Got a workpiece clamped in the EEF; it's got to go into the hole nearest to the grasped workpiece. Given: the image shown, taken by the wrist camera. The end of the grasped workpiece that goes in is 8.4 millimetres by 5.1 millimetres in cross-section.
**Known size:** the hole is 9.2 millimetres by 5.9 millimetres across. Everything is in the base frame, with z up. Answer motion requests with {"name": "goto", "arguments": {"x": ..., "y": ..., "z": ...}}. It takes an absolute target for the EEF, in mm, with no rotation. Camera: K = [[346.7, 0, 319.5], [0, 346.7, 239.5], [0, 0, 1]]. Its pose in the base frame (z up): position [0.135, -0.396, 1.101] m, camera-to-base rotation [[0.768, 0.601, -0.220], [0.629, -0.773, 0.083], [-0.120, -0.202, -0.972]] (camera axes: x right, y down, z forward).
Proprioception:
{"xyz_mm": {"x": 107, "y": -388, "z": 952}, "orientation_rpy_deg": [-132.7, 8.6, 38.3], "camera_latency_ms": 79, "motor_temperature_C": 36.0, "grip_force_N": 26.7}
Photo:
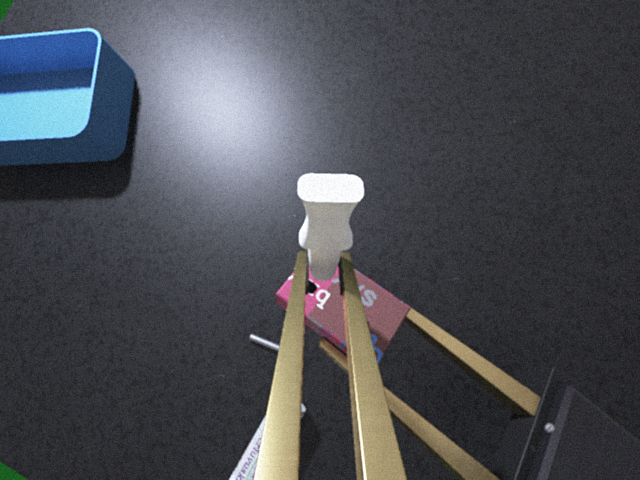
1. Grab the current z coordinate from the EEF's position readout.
952 mm
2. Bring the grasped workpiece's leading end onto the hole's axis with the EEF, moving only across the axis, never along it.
{"name": "goto", "arguments": {"x": 102, "y": -391, "z": 953}}
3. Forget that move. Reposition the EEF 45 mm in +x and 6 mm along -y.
{"name": "goto", "arguments": {"x": 152, "y": -394, "z": 952}}
